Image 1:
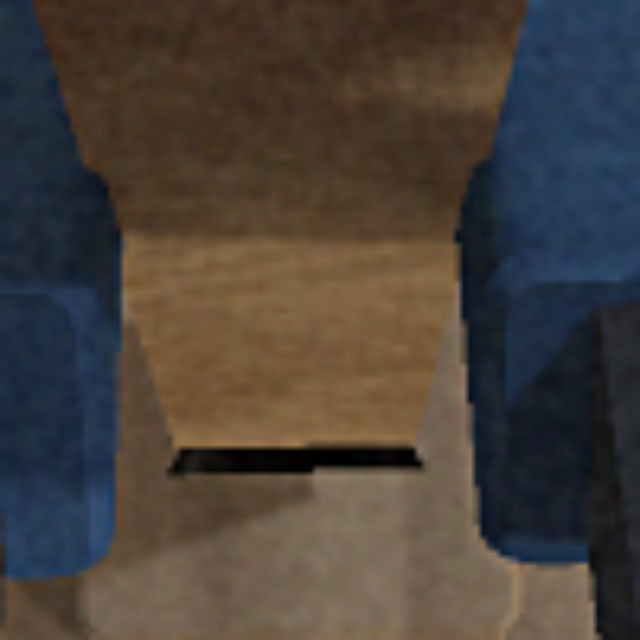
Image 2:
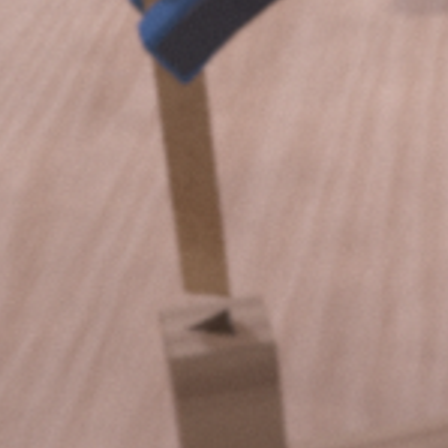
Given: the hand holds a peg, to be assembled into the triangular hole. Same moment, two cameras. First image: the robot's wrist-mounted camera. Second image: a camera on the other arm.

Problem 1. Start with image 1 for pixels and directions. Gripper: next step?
It's lined up and straight, so slide it straight in.
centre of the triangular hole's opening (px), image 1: [294, 397]
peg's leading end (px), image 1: [293, 377]
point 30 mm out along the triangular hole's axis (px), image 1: [291, 271]
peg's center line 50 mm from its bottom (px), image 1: [286, 102]
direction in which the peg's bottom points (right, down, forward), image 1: [0.00, 0.26, 0.97]
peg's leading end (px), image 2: [212, 288]
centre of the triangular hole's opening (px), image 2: [216, 324]
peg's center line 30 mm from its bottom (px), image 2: [192, 120]
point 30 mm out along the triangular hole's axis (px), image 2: [195, 162]
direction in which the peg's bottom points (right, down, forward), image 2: [0.05, 0.75, 0.66]
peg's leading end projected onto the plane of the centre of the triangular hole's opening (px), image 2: [217, 324]
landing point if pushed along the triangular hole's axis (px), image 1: [294, 401]
